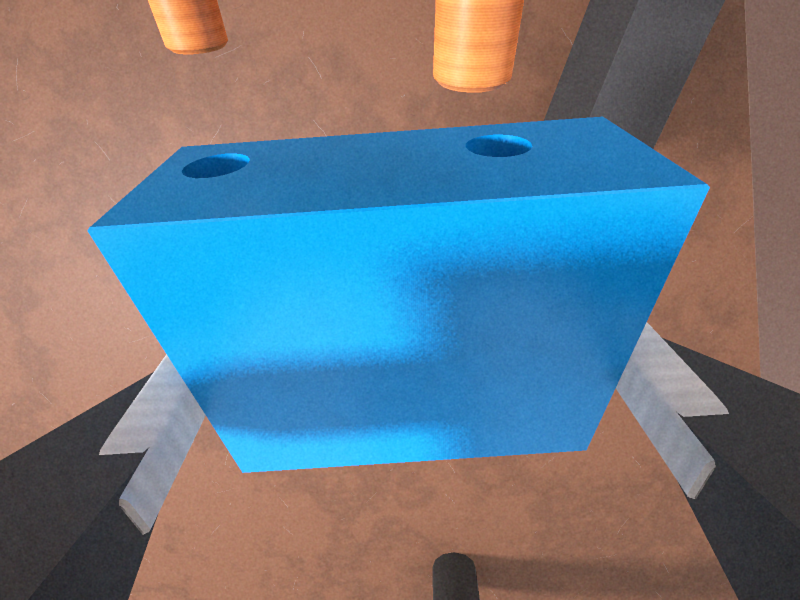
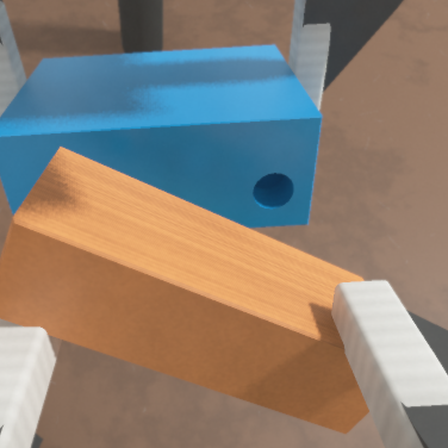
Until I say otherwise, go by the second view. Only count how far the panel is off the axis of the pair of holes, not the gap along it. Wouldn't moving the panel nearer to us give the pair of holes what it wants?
Yes

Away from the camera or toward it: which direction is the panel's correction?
Toward the camera.

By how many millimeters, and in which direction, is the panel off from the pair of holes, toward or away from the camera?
0.6 mm away from the camera

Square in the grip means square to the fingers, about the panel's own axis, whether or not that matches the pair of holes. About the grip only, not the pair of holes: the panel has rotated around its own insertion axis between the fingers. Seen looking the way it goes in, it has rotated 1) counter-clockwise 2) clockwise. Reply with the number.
2

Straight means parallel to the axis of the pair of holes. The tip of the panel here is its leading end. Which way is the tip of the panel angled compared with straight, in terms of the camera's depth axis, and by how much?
Away from the camera, 5°

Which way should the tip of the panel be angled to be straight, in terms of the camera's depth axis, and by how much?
Toward the camera, 5°

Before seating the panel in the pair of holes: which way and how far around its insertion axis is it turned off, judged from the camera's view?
clockwise 29°

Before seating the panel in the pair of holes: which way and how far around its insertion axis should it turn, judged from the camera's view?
counterclockwise 29°

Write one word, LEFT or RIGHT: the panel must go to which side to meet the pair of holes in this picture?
LEFT

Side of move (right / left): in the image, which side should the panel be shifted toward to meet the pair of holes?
Left

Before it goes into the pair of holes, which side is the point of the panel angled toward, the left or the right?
It's angled toward the right.

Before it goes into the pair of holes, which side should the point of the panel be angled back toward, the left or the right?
It should be angled back toward the left.
